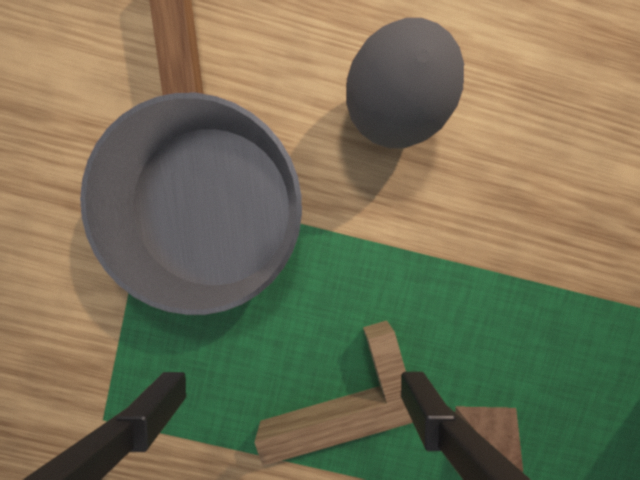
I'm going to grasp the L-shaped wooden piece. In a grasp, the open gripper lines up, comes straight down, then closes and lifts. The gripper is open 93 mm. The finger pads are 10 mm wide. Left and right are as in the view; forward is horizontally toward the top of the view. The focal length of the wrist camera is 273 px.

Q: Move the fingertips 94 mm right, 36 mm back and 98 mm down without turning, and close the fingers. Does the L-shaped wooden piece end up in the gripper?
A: Yes.
